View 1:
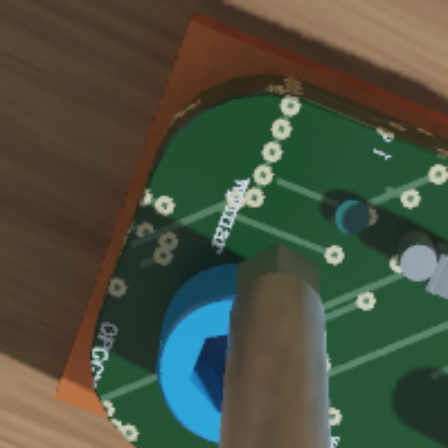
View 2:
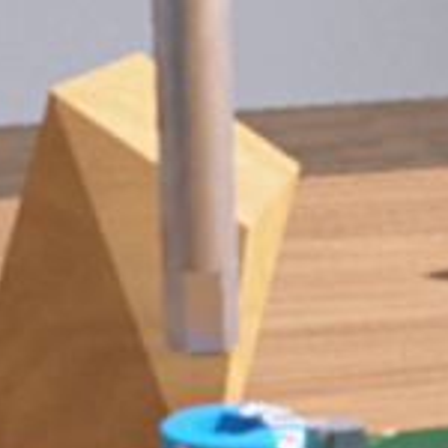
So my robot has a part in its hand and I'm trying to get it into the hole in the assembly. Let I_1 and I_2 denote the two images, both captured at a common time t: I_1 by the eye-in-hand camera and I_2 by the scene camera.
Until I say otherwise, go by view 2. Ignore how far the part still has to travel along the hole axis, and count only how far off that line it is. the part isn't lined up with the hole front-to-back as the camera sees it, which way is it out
back, away from the camera

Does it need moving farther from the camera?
No.

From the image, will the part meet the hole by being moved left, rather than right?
No
